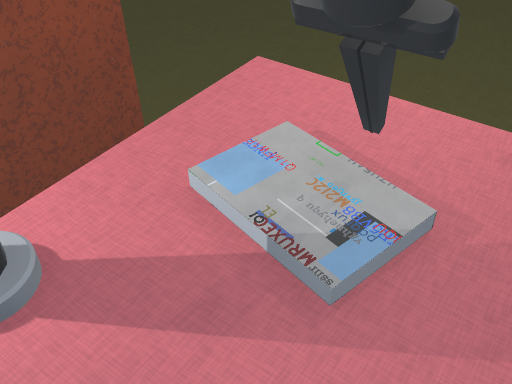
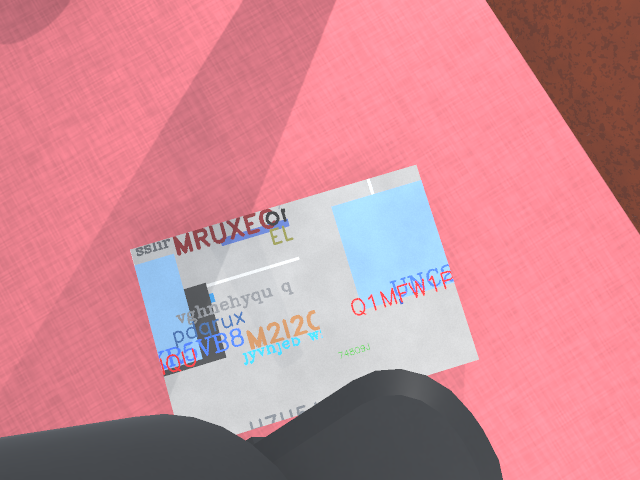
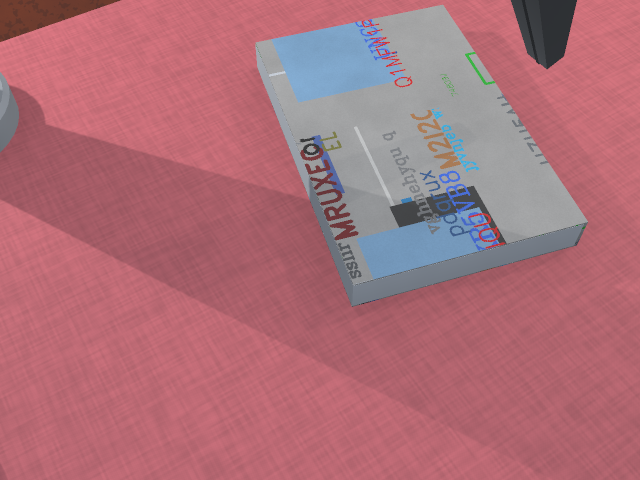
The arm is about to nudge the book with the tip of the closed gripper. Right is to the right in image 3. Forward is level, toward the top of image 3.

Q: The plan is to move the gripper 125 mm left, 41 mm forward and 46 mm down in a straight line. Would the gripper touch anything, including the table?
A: Yes
